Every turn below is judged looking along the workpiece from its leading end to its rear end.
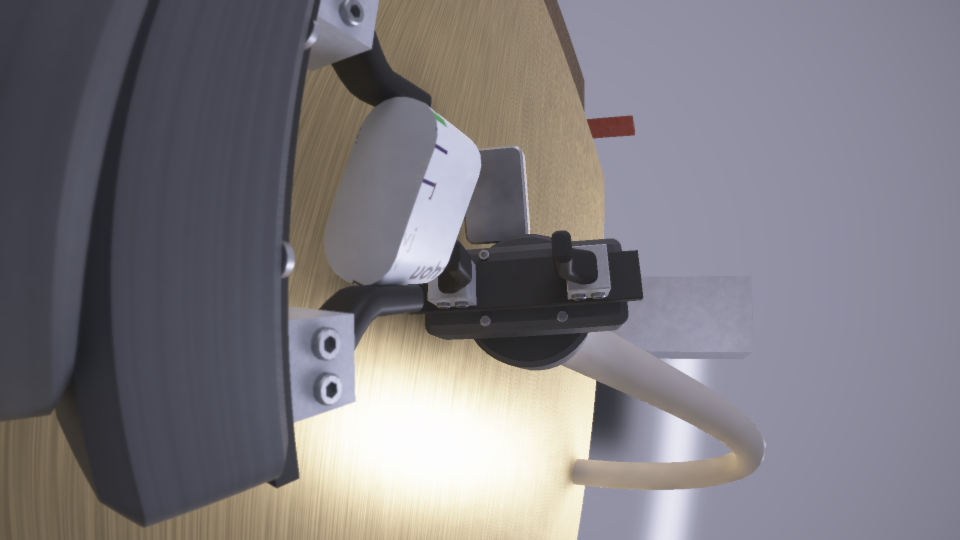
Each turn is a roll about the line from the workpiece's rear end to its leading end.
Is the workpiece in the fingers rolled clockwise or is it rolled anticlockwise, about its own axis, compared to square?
Anticlockwise

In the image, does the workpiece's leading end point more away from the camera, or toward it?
Away
